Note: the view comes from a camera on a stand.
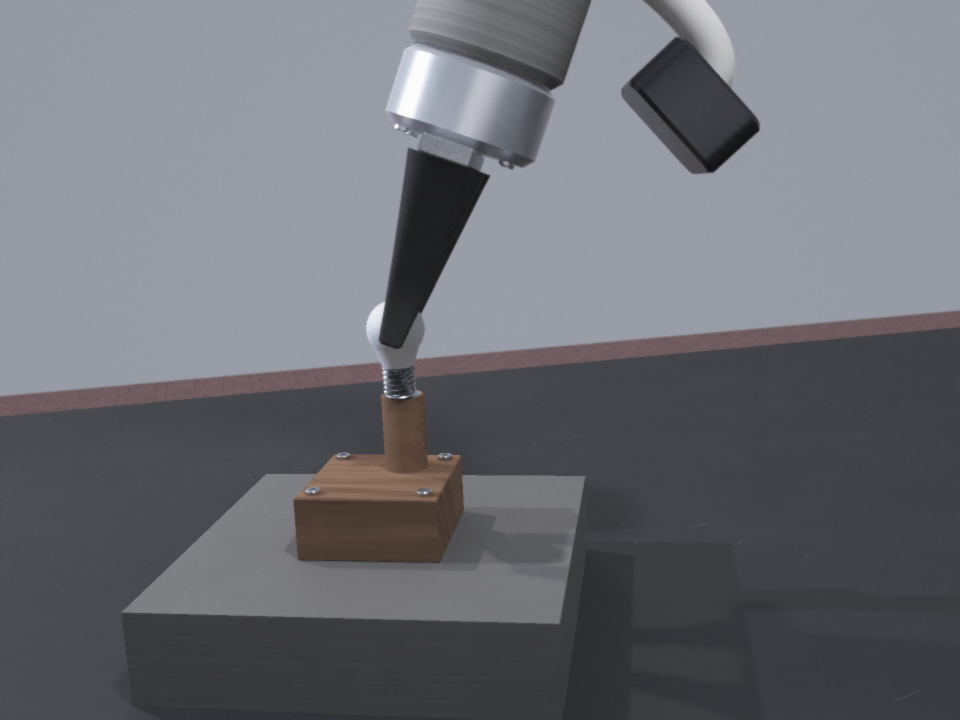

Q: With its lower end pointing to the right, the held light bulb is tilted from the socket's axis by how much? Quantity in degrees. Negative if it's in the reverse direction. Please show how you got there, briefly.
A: Lower end at [400, 394]
10 mm back along its center line: [398, 368]
If it were straight, that would be at [398, 367]
The difference has a component of 0.3 px to the left
At about 2.74 px/mm, that's 0.3 / 2.74 = 0.1 mm
Its tail end leans asin(0.1 / 10) = 1° that way, so its lower end points to the right
Final answer: 1
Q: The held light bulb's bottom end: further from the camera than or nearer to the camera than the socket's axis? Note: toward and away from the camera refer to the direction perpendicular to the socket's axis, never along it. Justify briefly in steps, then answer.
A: Lower end at [400, 394], socket at [402, 393]
Gap along the axis ≈ 0.8 mm
Pushed straight in, it lands at [400, 396]
Its miss has a component of 2.2 px nearer to the camera
Scale that way ≈ 0.65 px/mm
Offset = 2.2 / 0.65 = 3.4 mm
Final answer: nearer
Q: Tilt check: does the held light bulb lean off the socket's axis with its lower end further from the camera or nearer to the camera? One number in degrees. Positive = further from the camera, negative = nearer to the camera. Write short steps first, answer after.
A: Lower end at [400, 394]
10 mm back along its center line: [398, 368]
If it were straight, that would be at [398, 367]
The difference has a component of 0.7 px nearer to the camera
At about 0.59 px/mm, that's 0.7 / 0.59 = 1.2 mm
Its tail end leans asin(1.2 / 10) = 7° that way, so its lower end points further from the camera
Final answer: 7
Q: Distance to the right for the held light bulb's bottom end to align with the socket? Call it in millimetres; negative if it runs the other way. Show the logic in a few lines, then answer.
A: Lower end at [400, 394], socket at [402, 393]
Gap along the axis ≈ 0.8 mm
Pushed straight in, it lands at [400, 396]
Its miss has a component of 2.4 px to the left
Scale that way ≈ 2.71 px/mm
Offset = 2.4 / 2.71 = 0.9 mm
Final answer: 0.9
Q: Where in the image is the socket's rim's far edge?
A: [402, 389]
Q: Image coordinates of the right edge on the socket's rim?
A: [420, 392]
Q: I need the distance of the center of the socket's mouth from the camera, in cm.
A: 42.3 cm
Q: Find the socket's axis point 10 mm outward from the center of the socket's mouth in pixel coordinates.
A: [401, 367]
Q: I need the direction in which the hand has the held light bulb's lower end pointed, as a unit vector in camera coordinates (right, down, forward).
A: [0.04, 0.94, 0.33]
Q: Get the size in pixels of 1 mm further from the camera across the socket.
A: 0.6
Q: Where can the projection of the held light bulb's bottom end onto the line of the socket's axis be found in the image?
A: [402, 391]
